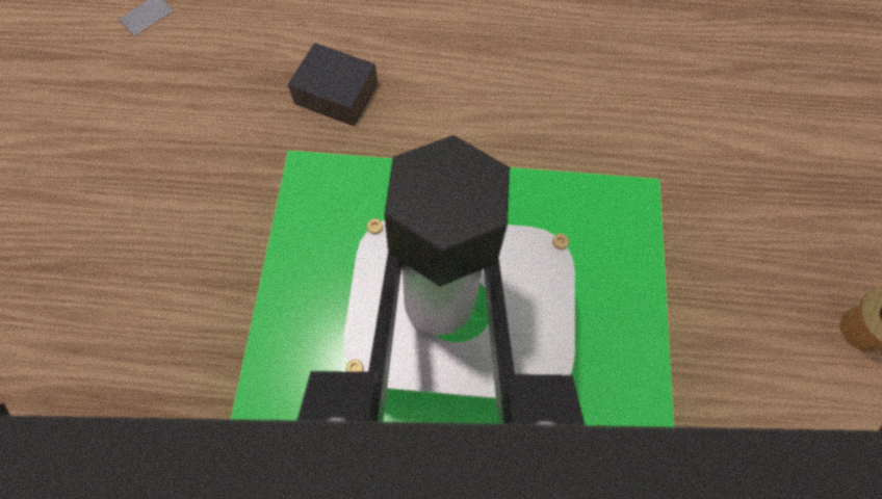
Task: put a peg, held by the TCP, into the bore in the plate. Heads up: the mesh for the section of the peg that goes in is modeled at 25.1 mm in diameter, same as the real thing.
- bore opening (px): (456, 307)
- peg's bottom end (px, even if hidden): (438, 303)
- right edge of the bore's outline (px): (492, 309)
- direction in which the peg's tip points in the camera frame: [-0.03, 0.46, 0.89]
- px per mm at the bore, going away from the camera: 2.7
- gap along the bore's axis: 0.11 cm
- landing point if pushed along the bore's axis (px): (438, 304)
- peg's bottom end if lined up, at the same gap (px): (456, 306)
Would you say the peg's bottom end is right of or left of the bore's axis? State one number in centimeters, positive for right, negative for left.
-0.64
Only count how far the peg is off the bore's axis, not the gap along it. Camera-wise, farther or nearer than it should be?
Farther
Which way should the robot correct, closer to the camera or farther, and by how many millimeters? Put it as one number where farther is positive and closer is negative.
-0.9 mm
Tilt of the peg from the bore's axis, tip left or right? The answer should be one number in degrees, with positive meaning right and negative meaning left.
-2
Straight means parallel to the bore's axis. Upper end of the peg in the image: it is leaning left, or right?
right
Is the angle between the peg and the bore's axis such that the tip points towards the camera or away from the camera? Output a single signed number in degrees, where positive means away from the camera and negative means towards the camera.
-5
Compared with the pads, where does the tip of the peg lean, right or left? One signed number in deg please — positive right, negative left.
-2
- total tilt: 5 deg
